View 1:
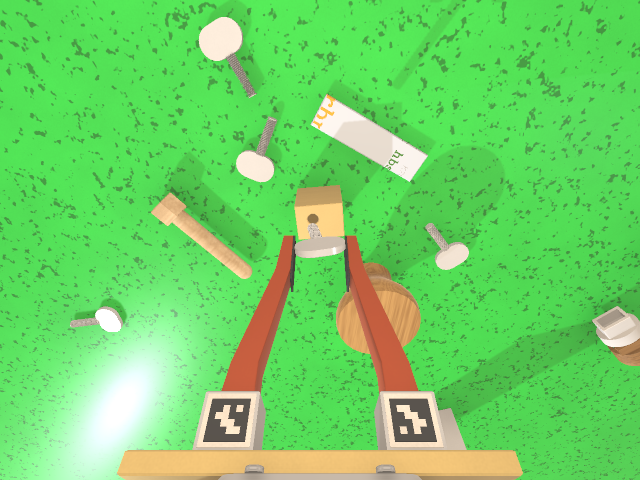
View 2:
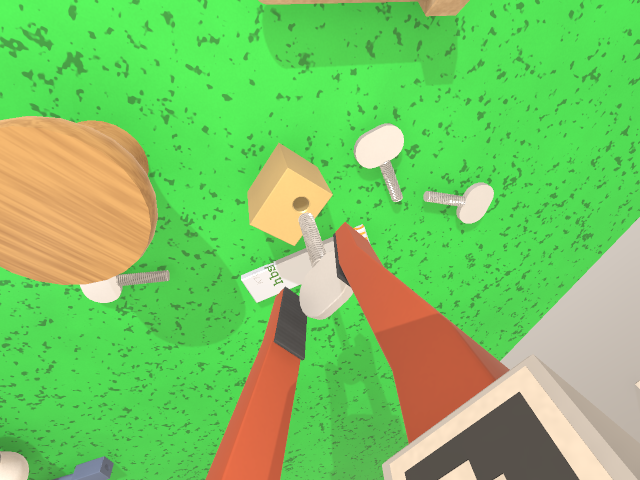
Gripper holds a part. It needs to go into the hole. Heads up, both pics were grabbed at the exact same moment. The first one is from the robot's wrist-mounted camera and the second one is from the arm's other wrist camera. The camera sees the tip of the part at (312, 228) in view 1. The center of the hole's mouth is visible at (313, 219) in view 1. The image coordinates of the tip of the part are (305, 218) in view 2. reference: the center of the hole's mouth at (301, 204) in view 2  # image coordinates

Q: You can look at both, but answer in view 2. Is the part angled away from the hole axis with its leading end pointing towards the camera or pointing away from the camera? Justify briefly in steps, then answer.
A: If it were straight, the part would be seen about 30° from end-on
It's seen about 42° from end-on
Its rear end leans 42 - 30 = 12° away from the camera, so its leading end points towards the camera
Answer: Towards

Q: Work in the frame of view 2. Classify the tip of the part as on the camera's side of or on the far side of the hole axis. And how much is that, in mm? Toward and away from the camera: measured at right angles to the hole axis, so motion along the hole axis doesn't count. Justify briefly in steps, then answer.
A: View 2: leading end at (305, 218), hole at (301, 204)
View 1: leading end at (312, 228), hole at (313, 219)
Let g be the gap along the axis, d the offset away from view 2's camera, and s the offset to the right in view 2
s ≈ -0.1 mm
In view 2 it looks 5.3 mm out along the axis: 0.47 g + 0.88 d = 5.3
In view 1 it looks 4.9 mm out along the axis: 0.41 g - 0.79 d - 0.46 s = 4.9
Solving: g = 11.6 mm, d = -0.1 mm
Answer: 0.1 mm to the camera's side

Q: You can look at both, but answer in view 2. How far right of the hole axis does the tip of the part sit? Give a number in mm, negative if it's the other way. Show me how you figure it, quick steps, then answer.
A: Leading end at (305, 218), hole at (301, 204)
Gap along the axis ≈ 11.5 mm
Pushed straight in, it lands at (301, 204)
Its miss has a component of 0.2 px left
Scale that way ≈ 2.49 px/mm
Offset = 0.2 / 2.49 = 0.1 mm
Answer: -0.1
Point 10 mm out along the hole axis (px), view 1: (312, 226)
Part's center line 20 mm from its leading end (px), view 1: (317, 239)
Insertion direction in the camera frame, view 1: [0.00, -0.47, 0.88]
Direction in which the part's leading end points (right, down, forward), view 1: [-0.13, -0.32, 0.94]
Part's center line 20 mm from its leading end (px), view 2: (318, 257)
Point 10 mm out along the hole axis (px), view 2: (305, 216)
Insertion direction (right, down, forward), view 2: [-0.21, -0.53, 0.82]
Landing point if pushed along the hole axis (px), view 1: (313, 219)

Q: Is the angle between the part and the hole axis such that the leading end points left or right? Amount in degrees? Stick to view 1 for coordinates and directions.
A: 7° left

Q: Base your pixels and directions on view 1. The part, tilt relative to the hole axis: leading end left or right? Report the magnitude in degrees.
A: 7° left
